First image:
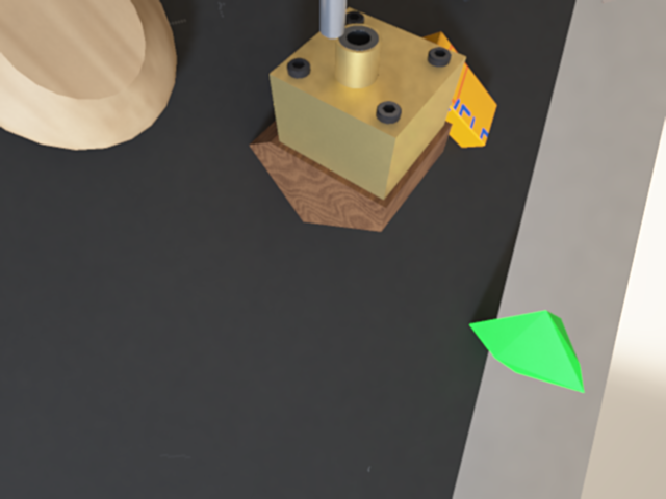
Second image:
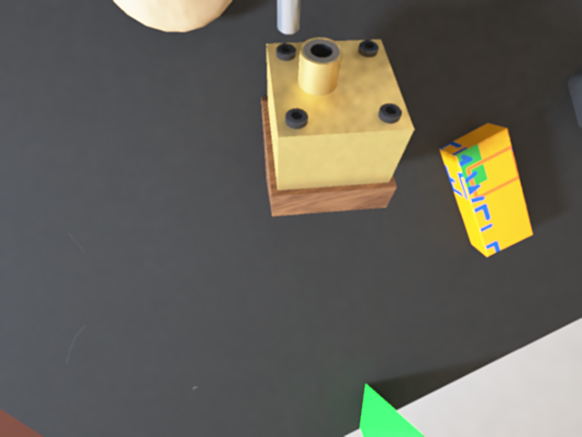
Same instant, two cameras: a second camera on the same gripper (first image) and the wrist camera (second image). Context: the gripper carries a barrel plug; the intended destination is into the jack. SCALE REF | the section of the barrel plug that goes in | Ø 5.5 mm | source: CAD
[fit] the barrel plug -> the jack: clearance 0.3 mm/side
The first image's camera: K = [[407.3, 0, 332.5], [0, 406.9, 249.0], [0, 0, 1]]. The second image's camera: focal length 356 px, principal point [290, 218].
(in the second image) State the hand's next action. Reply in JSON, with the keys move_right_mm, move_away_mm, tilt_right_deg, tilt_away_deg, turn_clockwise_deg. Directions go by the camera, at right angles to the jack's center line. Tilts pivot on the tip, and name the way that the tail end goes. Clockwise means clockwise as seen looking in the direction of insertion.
{"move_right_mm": 9.0, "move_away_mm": 0.0, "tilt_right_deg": 0, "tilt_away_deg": 2, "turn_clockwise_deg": 0}
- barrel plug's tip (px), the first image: [332, 33]
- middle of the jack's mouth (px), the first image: [358, 37]
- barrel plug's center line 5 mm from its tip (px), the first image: [332, 11]
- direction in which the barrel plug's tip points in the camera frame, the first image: [-0.03, 0.46, 0.89]
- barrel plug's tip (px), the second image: [288, 29]
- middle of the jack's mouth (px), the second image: [321, 50]
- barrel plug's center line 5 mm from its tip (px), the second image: [288, 10]
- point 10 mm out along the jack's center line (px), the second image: [326, 13]
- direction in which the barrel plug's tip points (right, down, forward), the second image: [-0.03, 0.46, 0.89]
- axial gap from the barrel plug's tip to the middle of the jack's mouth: 5.2 mm
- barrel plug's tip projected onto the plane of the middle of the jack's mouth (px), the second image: [287, 48]
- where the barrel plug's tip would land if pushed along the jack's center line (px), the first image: [332, 54]
